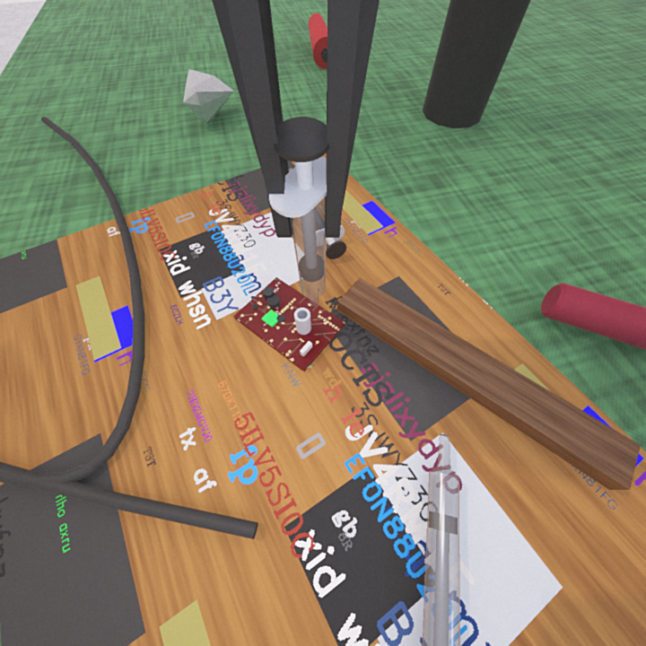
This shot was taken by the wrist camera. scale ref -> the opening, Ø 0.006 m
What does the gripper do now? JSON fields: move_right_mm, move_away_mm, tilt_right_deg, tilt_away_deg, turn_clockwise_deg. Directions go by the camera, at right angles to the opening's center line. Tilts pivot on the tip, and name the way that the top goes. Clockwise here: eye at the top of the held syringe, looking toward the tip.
{"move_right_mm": -7.4, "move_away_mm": -6.9, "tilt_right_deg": 1, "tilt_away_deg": 8, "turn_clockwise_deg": 0}
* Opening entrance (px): [302, 314]
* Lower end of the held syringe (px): [314, 302]
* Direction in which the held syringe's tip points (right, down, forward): [0.01, 0.38, 0.93]
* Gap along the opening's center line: 0.4 mm
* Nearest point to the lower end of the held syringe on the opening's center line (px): [302, 314]
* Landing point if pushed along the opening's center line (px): [314, 303]
